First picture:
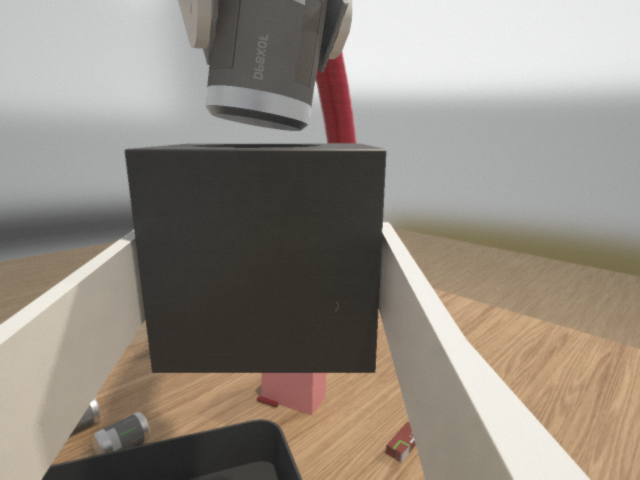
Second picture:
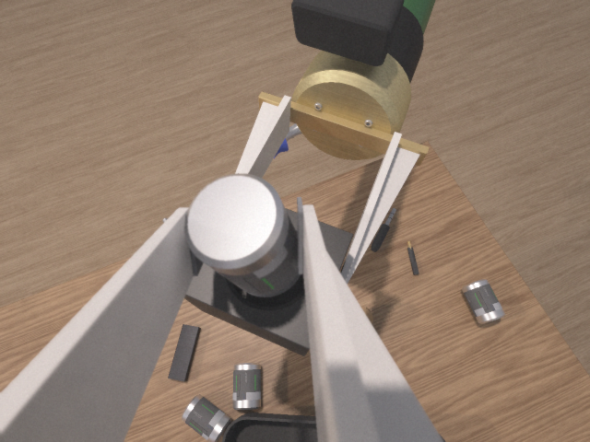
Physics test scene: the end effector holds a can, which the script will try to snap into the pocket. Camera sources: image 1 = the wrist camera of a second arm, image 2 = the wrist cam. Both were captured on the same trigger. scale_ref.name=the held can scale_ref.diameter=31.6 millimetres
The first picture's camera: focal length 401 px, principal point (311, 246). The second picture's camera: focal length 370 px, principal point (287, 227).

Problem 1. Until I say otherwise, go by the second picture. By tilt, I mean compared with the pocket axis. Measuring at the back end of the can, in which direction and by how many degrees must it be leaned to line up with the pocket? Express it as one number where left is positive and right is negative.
-10.0°
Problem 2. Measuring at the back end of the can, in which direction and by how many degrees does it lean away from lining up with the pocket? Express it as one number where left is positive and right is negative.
+10.0°
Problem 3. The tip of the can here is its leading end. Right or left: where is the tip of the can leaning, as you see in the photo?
right
